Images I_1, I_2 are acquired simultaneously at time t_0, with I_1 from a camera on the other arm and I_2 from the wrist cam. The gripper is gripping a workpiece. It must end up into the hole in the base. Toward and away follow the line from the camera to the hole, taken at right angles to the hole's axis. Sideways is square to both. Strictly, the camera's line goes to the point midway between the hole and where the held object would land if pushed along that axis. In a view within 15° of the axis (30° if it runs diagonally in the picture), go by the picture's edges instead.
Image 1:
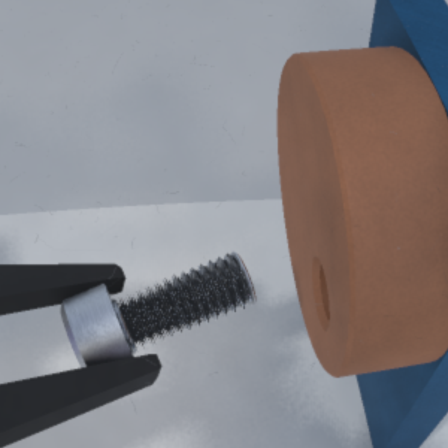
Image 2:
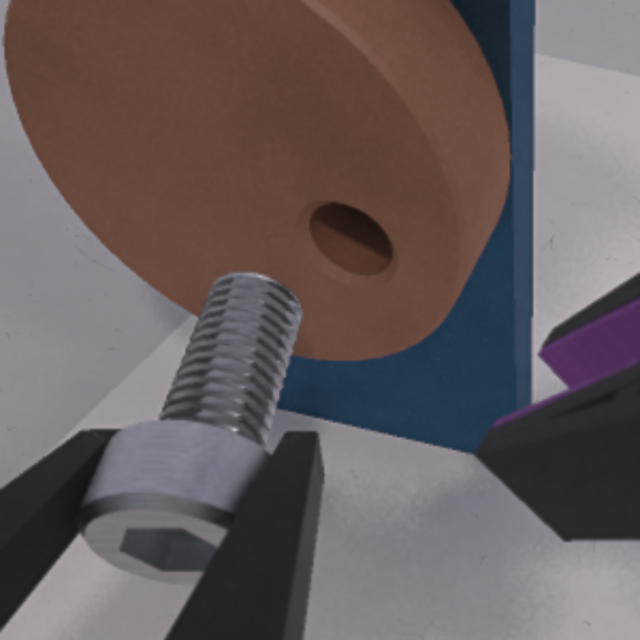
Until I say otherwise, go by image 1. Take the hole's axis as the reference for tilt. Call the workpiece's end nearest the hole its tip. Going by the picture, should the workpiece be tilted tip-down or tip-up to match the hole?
tip-down

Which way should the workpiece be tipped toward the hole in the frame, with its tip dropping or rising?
dropping

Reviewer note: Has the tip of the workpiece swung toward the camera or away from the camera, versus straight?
The tip has swung 6° away from the camera.

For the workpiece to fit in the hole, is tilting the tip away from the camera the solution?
No

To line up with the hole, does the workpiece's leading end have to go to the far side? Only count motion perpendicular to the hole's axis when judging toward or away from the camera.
no

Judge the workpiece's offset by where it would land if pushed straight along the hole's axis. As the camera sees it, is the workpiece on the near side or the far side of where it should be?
the far side

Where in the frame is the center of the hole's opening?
[320, 293]

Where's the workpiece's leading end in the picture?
[245, 277]

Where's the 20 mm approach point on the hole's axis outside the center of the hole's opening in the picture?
[246, 304]

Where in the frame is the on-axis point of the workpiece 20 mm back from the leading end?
[175, 305]

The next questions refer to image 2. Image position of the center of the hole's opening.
[346, 246]

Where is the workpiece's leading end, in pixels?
[257, 302]

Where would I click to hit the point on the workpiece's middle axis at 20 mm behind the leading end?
[227, 390]

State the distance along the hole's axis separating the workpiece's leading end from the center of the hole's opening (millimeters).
19 mm

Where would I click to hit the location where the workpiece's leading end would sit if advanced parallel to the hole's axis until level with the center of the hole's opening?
[307, 237]

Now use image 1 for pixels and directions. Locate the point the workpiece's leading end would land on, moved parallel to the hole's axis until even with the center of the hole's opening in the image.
[314, 268]
